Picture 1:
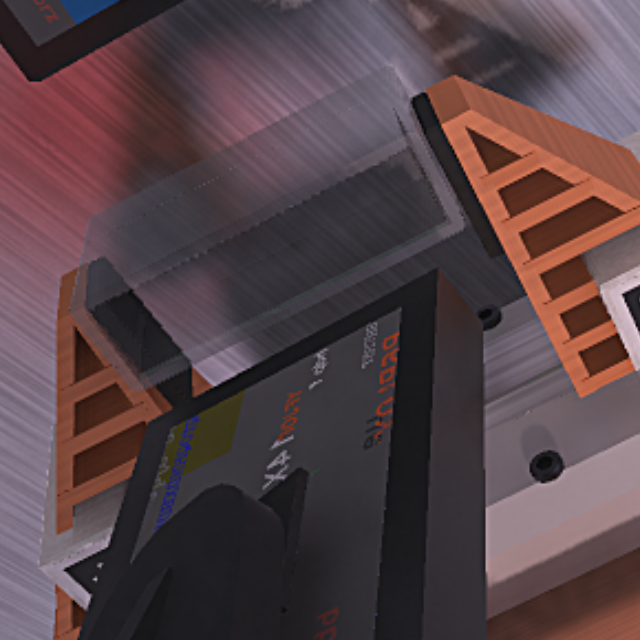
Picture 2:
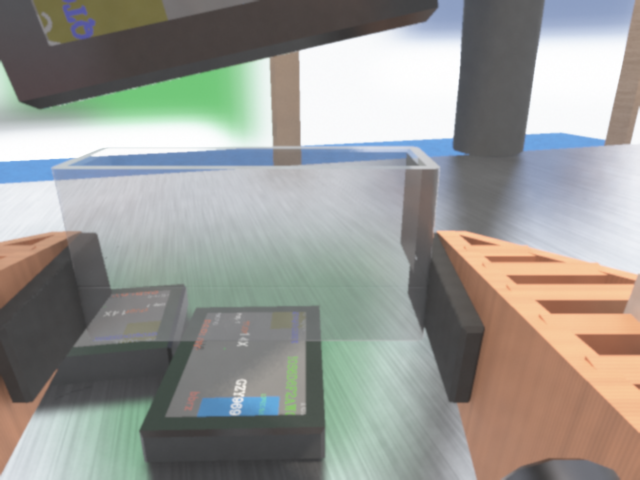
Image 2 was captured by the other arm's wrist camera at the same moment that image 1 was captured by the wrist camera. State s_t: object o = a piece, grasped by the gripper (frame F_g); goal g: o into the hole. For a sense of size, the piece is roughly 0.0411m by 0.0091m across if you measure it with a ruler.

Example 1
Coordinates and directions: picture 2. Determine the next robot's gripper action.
Swing the piece's rear end 12 deg right, pivoting on its leading end. Turn it 8 deg clockwise, as seen from its rear end. Shift the piece 1.1 mm right and 8.3 mm to the far side. Then guide it straight in.
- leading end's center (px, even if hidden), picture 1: [311, 368]
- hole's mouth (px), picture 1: [270, 267]
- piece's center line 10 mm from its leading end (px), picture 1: [301, 426]
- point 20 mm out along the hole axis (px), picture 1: [276, 356]
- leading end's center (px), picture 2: [238, 64]
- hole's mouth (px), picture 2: [253, 156]
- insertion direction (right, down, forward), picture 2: [0.00, 0.93, 0.36]
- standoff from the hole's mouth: 11.5 mm
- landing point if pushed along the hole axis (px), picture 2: [245, 171]
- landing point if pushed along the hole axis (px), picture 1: [305, 318]
